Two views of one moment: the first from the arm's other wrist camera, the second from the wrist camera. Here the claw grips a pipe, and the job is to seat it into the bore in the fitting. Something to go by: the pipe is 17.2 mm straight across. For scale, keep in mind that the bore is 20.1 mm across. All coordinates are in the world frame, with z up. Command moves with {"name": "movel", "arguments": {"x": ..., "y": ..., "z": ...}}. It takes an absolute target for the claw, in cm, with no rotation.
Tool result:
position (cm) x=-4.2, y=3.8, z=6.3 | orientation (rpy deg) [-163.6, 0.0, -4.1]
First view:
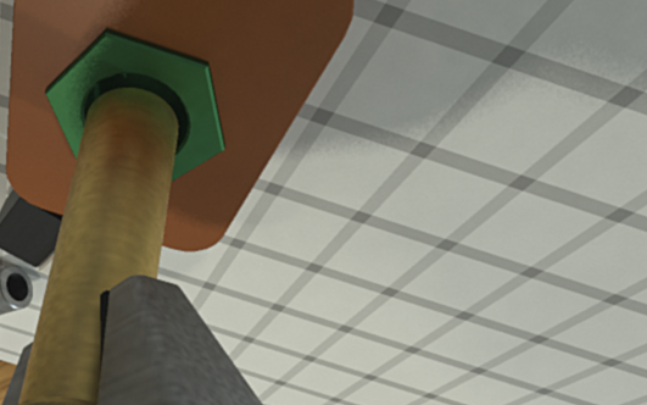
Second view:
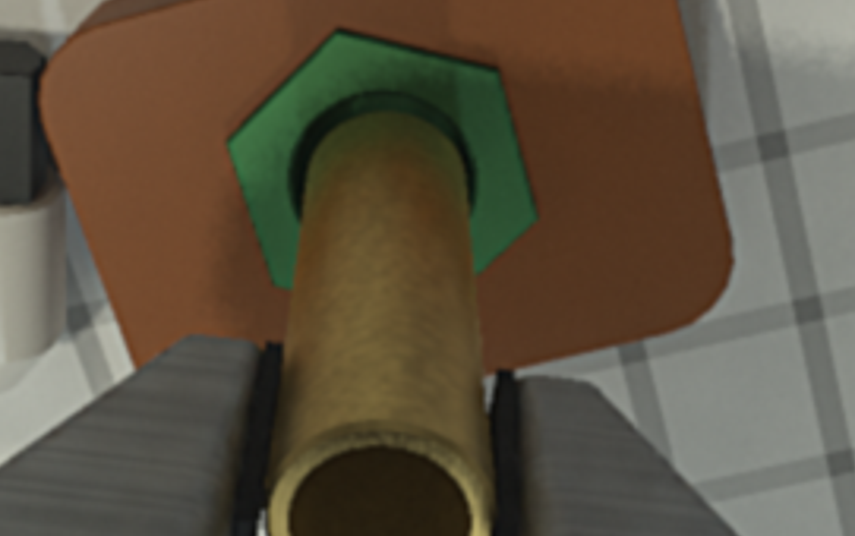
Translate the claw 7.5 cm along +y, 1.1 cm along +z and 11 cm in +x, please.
{"name": "movel", "arguments": {"x": 6.8, "y": 11.3, "z": 7.4}}
